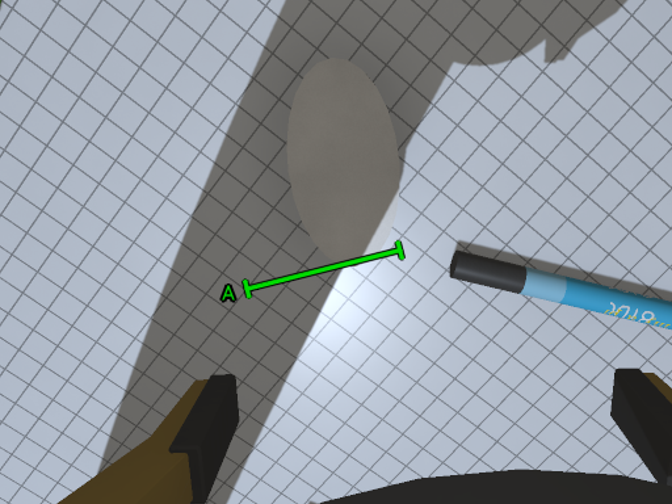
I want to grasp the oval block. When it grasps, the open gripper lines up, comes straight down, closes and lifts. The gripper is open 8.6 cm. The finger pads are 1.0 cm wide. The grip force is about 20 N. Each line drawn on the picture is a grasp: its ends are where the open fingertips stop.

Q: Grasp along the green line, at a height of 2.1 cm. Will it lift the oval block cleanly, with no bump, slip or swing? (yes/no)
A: no
